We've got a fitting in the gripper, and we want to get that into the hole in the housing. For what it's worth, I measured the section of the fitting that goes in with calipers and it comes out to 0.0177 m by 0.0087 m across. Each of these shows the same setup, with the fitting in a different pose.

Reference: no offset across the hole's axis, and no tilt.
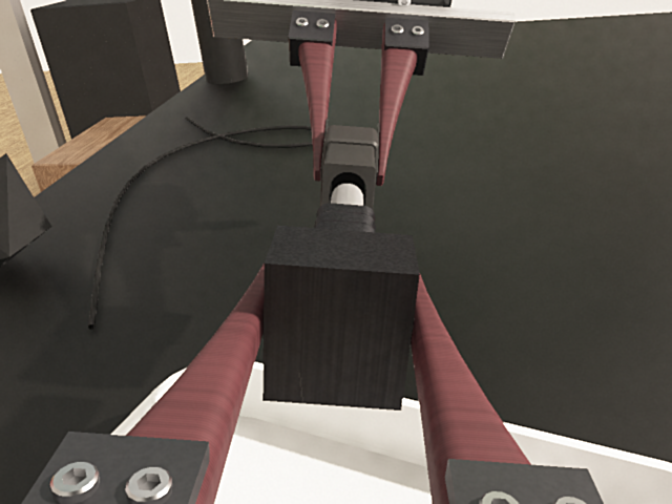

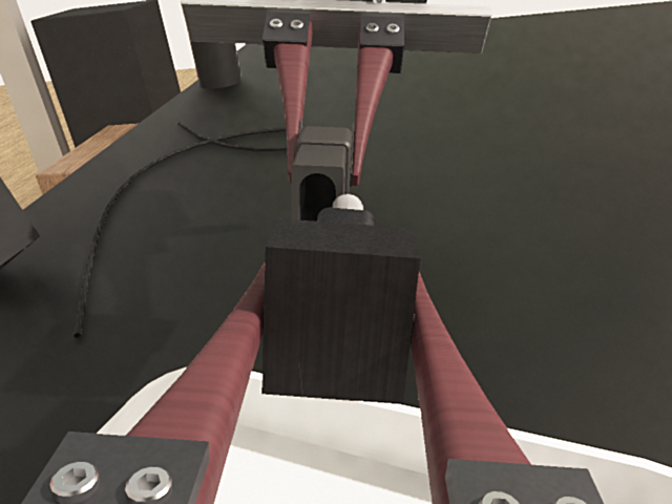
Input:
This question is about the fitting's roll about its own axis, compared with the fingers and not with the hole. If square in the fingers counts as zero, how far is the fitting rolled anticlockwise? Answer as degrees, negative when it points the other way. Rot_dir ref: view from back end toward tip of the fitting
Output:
0

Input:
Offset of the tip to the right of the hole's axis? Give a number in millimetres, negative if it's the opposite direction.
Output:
8.9

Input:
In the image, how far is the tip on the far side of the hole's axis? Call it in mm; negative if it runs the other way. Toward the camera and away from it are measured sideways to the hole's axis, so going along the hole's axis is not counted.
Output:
2.4

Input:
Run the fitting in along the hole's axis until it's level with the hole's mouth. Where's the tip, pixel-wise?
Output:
[346, 217]

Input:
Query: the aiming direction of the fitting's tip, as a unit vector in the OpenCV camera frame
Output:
[0.02, -0.33, 0.95]

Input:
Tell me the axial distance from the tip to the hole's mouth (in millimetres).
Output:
4.8 mm

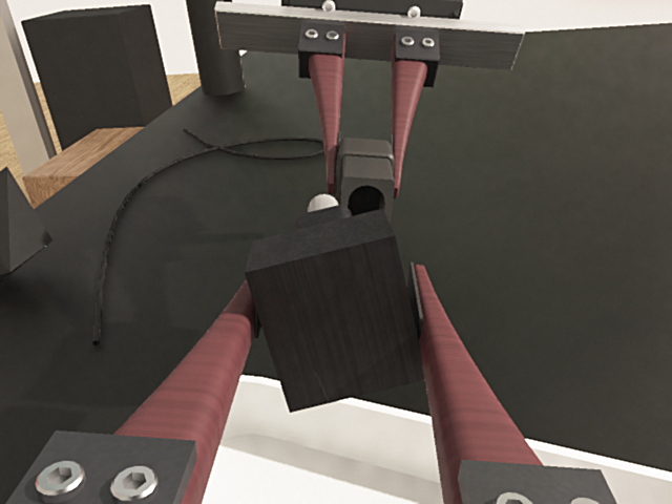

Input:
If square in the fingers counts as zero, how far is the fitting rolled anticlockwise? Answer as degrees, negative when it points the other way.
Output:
17

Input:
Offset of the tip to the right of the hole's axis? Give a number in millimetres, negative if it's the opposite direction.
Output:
-10.7

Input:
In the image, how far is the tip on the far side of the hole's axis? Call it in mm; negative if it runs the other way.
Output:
0.9

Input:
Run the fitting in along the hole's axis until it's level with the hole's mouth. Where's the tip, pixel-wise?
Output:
[328, 220]

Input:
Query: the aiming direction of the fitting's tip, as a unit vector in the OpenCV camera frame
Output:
[-0.07, -0.32, 0.94]

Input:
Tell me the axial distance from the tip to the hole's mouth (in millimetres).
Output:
2.9 mm

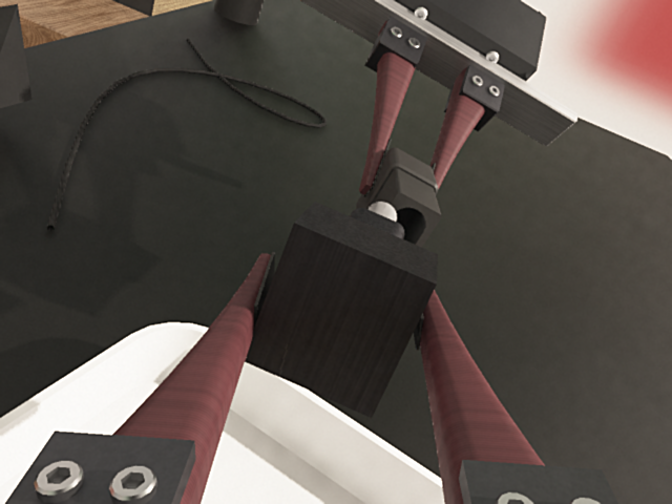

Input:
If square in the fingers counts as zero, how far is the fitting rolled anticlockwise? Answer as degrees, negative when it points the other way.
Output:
-18

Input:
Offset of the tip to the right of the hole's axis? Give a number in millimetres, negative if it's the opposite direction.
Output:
-6.7

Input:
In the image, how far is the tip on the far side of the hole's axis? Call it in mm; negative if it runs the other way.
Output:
-4.3

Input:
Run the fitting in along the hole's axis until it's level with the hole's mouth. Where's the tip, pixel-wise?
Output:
[375, 225]

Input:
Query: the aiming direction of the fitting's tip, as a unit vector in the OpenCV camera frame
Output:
[0.16, -0.28, 0.95]

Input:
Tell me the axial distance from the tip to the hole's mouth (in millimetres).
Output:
3.8 mm

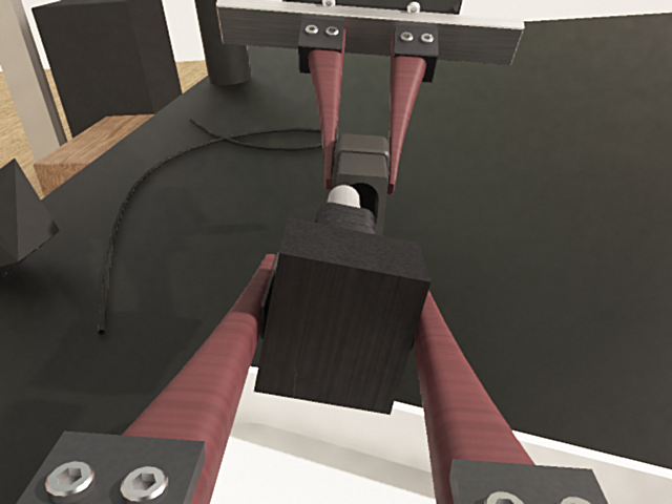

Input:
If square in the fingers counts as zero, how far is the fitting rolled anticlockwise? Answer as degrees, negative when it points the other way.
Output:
-8

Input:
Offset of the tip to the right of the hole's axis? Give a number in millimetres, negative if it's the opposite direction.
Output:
-5.5

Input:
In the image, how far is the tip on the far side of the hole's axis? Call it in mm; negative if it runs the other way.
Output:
-2.3

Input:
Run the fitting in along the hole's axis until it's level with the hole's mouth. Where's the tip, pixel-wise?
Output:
[341, 205]

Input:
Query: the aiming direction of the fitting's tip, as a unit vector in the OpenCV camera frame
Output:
[-0.01, -0.40, 0.92]

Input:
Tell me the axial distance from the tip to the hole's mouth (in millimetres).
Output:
6.5 mm

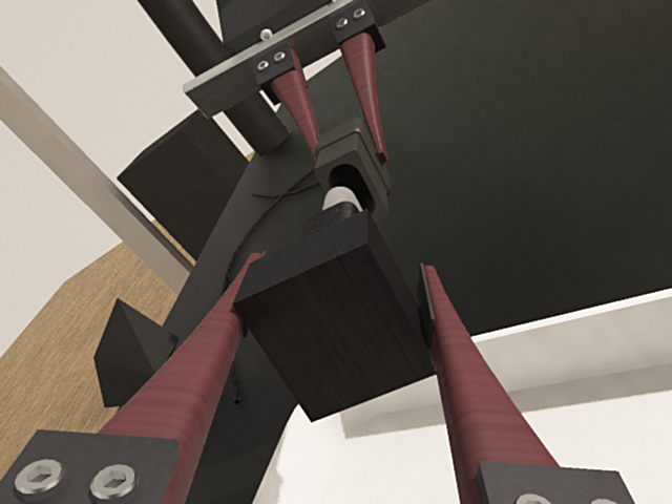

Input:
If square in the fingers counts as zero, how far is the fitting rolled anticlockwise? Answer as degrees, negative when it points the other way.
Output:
31

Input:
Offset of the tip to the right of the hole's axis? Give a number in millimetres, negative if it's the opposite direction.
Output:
-0.6

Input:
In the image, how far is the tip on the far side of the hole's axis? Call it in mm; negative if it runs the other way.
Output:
0.2

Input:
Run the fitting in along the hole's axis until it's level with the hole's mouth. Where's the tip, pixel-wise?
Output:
[349, 193]

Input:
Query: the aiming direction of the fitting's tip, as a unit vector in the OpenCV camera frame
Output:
[0.03, -0.40, 0.92]

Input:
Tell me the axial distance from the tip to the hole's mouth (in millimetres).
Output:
18.1 mm

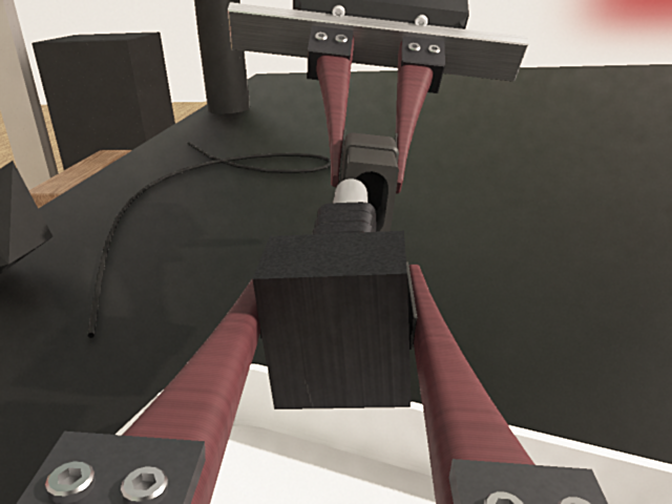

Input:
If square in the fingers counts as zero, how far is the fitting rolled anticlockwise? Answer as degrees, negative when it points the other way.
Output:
8

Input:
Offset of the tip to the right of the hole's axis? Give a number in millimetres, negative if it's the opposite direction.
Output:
-4.6

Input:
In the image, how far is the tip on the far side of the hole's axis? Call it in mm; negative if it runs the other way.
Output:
-0.9

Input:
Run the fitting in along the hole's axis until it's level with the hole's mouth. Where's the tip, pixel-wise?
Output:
[352, 201]

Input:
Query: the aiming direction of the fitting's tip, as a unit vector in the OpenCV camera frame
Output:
[0.06, -0.45, 0.89]

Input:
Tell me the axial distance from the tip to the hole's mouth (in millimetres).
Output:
6.0 mm

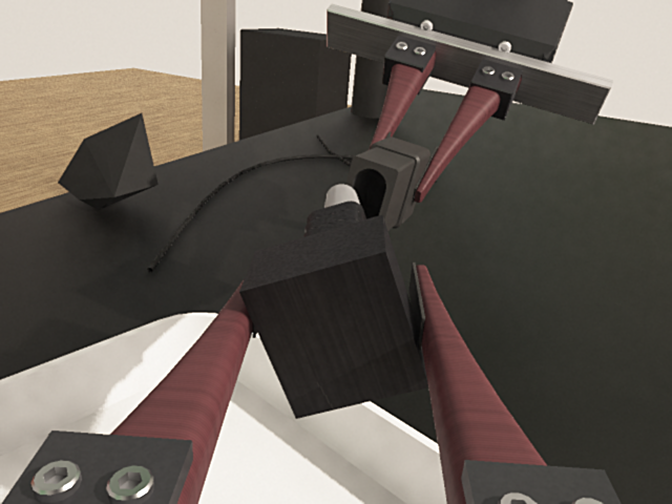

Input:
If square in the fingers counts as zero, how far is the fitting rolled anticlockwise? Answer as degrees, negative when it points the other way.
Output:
22

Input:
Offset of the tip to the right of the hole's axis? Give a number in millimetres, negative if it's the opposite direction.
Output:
-0.5

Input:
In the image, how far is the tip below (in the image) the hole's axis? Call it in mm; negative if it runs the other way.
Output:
0.4

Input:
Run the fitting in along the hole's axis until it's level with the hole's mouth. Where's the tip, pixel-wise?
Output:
[364, 200]

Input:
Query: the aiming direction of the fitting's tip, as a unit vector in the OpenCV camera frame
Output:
[0.03, -0.41, 0.91]

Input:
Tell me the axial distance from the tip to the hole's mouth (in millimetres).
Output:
16.1 mm
